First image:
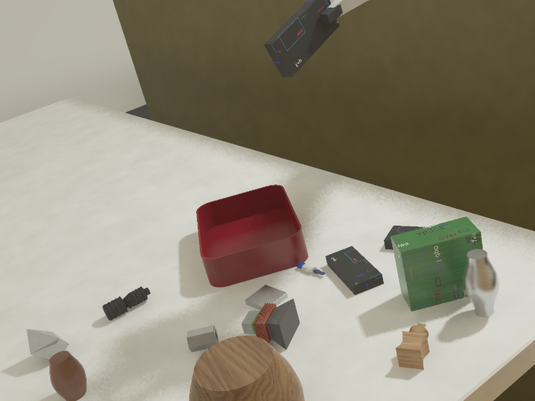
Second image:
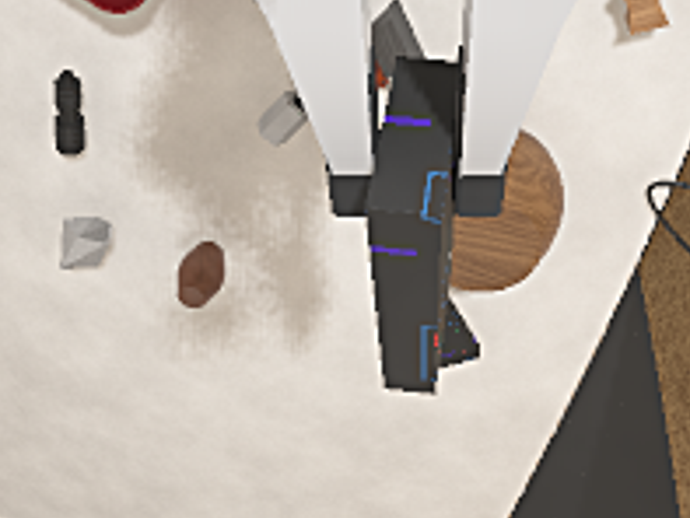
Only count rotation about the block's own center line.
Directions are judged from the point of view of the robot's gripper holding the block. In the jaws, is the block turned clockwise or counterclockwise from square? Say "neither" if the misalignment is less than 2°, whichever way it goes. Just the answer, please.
Clockwise
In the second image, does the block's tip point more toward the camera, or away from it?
Away
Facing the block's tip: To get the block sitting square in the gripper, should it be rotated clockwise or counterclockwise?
Clockwise
